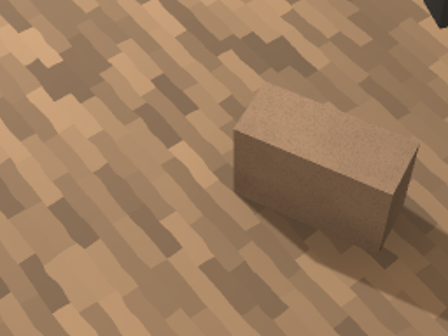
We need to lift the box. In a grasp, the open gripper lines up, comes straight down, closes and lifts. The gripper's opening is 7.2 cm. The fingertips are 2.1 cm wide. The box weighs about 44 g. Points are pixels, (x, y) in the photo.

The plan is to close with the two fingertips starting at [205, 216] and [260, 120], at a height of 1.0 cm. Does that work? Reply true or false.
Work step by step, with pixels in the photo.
Way in: clear.
The fingers overlap it by 4.7 cm from their tips.
Width at the pads: 3.5 cm
Once gripped, the pads press on it head-on.
Weight: about 44 g
Center of mass: [321, 168], 4.2 cm horizontally from the middle of where it's gripped
The pads can hold that.
Answer: true
